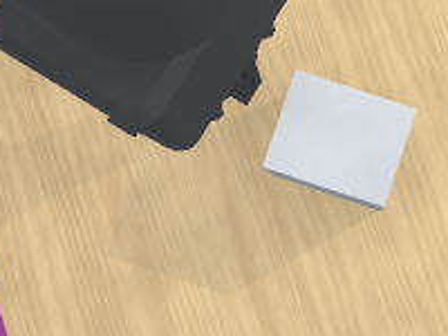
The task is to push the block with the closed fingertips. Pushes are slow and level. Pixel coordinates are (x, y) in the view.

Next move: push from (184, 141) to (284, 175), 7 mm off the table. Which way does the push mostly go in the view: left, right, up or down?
right

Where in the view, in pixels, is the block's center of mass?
(340, 144)

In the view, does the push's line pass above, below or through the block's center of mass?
Below it

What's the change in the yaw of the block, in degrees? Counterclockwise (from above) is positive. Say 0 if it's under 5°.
15
